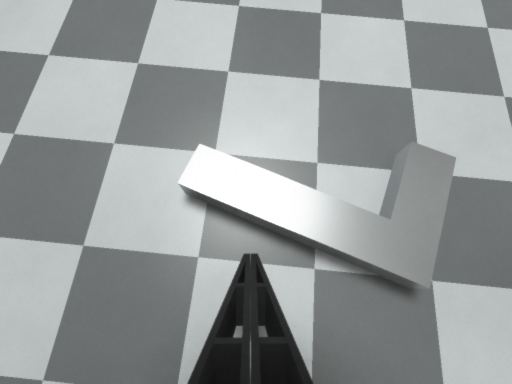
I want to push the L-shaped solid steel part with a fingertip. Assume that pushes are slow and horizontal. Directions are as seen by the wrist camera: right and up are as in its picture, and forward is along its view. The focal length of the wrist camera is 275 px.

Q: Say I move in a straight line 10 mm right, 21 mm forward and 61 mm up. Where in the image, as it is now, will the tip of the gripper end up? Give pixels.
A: [269, 148]

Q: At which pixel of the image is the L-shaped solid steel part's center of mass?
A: [333, 208]

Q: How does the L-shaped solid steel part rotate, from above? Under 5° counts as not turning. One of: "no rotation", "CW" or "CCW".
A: CW
